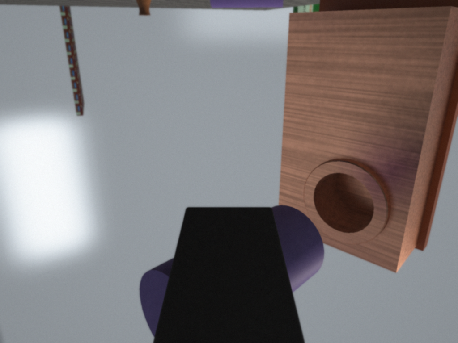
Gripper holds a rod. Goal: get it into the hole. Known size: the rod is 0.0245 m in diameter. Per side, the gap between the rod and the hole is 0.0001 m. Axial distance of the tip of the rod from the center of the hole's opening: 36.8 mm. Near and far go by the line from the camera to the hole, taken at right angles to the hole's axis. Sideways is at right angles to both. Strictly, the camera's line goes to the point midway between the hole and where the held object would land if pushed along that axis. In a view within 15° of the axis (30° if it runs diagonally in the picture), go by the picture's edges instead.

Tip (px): [289, 241]
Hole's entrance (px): [341, 203]
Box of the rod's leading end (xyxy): [259, 205, 324, 277]
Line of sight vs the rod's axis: 43°
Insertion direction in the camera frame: [0.67, -0.27, 0.69]
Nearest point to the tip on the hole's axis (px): [289, 241]
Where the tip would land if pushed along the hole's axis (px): [341, 203]

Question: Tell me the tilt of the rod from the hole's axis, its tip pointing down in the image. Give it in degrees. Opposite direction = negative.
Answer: +2
